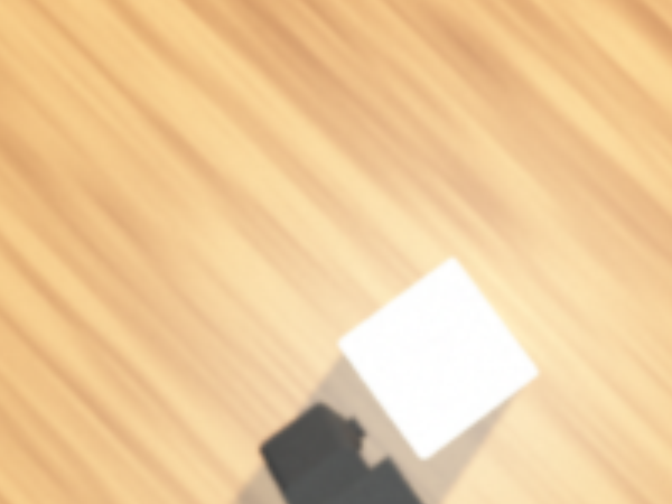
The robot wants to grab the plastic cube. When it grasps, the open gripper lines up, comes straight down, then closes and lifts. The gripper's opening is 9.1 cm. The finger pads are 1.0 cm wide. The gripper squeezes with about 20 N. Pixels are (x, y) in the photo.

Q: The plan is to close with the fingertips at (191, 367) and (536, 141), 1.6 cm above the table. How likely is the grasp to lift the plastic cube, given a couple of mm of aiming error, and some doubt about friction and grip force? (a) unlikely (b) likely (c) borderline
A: a
